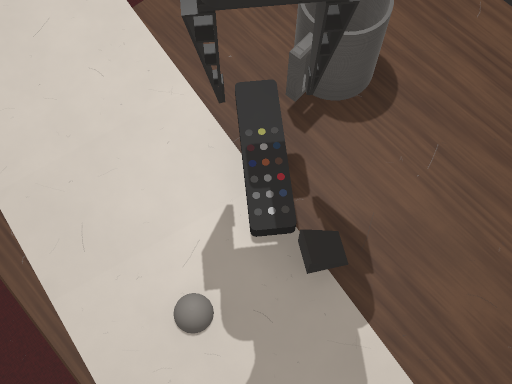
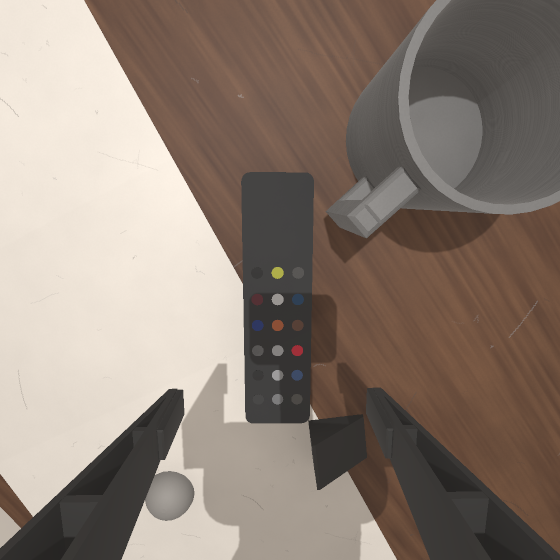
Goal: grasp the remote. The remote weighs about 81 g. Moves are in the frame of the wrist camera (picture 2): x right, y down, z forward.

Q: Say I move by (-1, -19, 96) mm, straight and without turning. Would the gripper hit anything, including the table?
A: No
